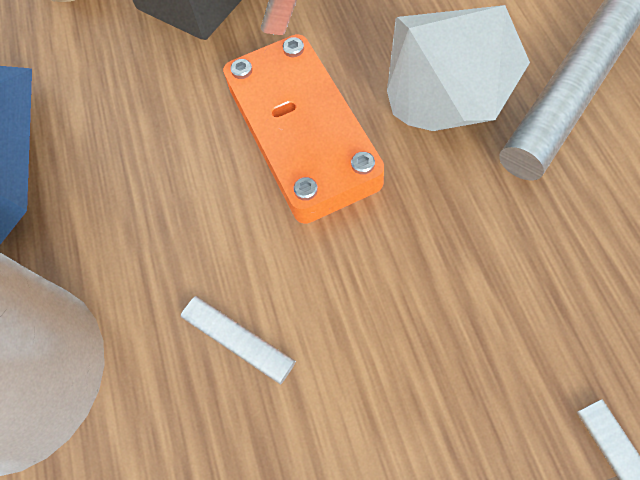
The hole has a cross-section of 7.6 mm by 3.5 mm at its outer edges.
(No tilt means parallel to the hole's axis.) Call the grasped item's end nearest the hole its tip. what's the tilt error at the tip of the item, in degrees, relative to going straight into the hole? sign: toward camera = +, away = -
-12°

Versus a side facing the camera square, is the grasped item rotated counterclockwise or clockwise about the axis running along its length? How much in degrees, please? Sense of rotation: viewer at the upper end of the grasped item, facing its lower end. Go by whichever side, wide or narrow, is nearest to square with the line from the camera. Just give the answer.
17° counterclockwise

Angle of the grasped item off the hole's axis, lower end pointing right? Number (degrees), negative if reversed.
-19

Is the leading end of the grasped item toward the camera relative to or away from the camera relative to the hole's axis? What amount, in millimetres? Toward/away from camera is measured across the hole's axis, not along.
16 mm away

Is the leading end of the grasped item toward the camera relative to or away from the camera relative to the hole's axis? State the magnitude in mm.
16 mm away

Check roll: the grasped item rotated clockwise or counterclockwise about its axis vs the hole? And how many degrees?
22° clockwise
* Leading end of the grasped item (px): (273,29)
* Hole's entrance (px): (283,109)
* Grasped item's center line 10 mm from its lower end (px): (280,7)
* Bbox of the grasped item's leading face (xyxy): [260, 23, 285, 35]
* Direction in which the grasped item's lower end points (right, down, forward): [-0.28, 0.26, 0.92]
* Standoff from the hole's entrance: 17 mm
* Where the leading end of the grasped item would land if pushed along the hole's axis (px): (280,68)
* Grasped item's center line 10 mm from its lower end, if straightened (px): (267,2)
